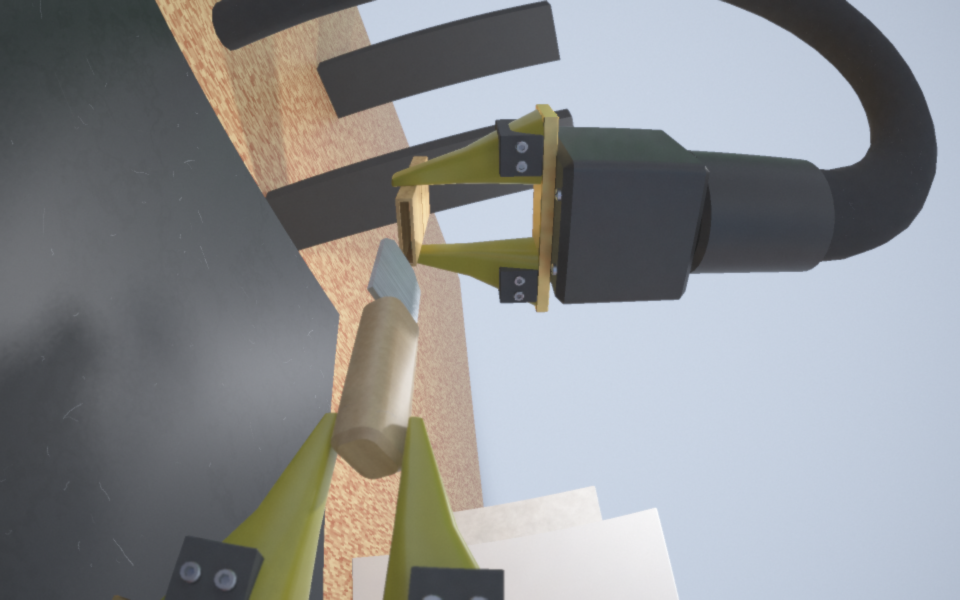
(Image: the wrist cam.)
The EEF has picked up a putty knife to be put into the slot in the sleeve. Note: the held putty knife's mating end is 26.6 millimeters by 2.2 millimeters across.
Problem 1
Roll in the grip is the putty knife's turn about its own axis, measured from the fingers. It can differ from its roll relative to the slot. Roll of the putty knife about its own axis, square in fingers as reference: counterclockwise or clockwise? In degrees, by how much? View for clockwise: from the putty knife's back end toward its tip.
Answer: counterclockwise, 26°
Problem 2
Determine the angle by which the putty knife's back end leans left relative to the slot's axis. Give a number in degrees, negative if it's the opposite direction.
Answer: -3
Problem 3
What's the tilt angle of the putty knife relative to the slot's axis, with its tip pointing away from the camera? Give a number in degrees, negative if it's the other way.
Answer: +1
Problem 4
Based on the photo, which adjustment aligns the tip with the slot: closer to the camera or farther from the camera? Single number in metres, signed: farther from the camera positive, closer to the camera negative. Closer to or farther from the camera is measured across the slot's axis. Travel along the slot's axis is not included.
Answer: -0.0036
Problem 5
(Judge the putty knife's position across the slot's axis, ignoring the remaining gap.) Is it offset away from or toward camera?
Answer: Away
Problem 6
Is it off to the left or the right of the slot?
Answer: right
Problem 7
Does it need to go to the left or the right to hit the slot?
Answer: left
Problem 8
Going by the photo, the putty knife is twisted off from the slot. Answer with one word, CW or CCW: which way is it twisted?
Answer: CCW
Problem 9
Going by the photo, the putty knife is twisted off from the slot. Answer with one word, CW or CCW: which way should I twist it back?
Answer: CW
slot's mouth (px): (406, 233)
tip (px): (403, 256)
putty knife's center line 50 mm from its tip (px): (388, 334)
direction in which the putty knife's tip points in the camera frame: [-0.04, -0.57, 0.82]
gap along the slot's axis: 0.0118 m
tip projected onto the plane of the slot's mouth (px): (407, 242)
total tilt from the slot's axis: 3°
